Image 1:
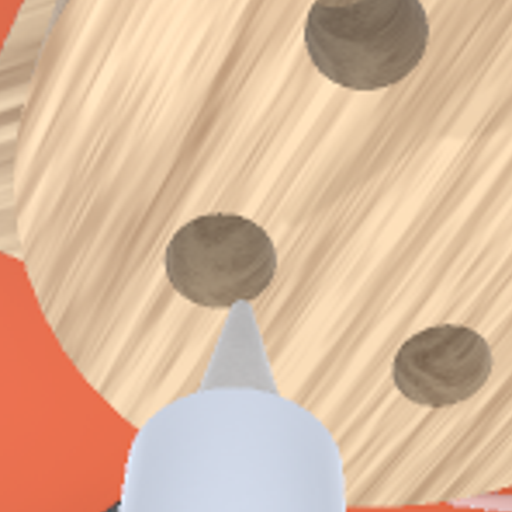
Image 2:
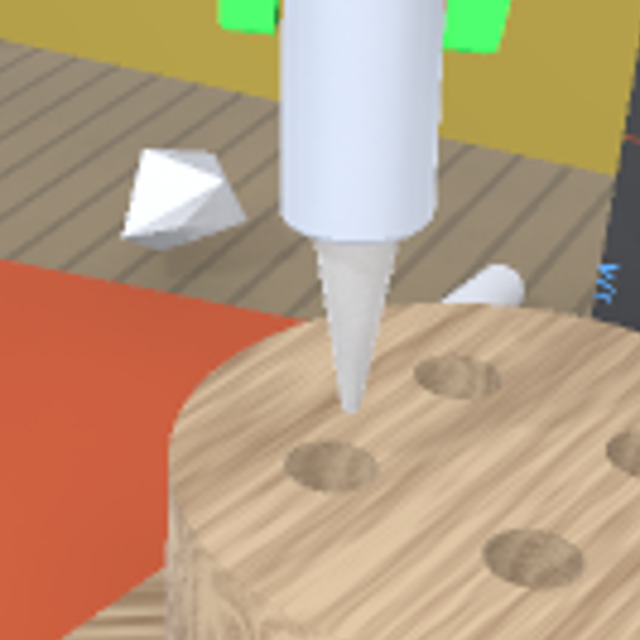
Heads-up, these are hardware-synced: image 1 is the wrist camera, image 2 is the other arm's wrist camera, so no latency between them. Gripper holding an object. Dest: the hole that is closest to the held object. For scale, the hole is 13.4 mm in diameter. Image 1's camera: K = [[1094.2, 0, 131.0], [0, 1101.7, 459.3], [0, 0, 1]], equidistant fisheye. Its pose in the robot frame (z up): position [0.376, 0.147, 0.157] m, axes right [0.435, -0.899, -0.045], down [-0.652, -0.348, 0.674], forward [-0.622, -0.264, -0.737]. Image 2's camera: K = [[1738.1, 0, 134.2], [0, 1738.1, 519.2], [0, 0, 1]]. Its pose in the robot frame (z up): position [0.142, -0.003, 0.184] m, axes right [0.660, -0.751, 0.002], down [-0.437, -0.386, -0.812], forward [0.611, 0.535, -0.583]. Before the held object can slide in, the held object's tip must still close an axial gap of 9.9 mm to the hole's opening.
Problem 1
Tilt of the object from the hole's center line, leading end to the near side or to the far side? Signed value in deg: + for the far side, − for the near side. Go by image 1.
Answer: 3

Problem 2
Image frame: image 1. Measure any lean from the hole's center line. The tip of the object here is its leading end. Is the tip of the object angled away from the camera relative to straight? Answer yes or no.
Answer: yes

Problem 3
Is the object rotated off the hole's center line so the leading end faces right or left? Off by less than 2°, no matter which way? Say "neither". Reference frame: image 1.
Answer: Right

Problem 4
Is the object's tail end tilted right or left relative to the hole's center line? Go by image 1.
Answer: Left
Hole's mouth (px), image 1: x=220, y=262
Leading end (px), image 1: x=241, y=309
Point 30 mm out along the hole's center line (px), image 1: x=226, y=426
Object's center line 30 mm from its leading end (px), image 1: x=234, y=482
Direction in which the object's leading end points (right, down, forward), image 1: [0.10, -0.63, 0.77]
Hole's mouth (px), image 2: x=331, y=466
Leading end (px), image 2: x=351, y=409
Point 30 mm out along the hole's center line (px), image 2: x=346, y=278
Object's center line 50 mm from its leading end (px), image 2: x=362, y=53
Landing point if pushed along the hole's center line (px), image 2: x=345, y=468
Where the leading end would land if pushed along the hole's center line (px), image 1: x=238, y=262
